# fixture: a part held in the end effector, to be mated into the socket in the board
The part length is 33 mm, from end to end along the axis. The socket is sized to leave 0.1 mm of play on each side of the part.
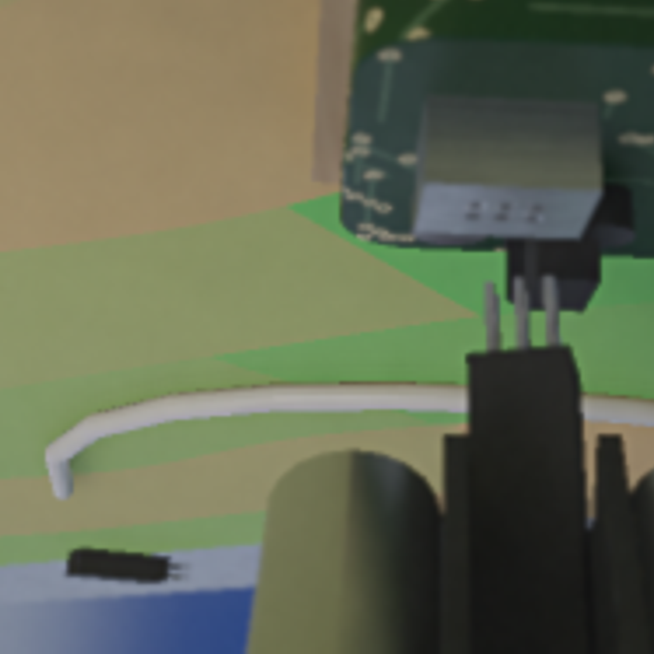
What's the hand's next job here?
Tilt the part's back end 9° further from the camera, pivoting on its leading end. Twist it 17° clockwise, as seen from its back end. Shift the part 1.3 mm to the left and 7.9 mm nearer to the camera. Then slide it straight in.

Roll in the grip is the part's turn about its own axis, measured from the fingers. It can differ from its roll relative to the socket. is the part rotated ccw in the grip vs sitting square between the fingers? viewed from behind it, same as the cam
yes

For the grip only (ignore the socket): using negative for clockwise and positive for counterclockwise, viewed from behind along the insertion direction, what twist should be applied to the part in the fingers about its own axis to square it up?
-12°

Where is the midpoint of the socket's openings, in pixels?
(505, 212)

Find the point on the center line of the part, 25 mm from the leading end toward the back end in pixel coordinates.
(532, 603)

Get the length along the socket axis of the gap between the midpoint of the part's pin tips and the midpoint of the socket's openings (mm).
3.8 mm

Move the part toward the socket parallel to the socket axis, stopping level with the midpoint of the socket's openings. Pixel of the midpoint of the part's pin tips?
(520, 243)
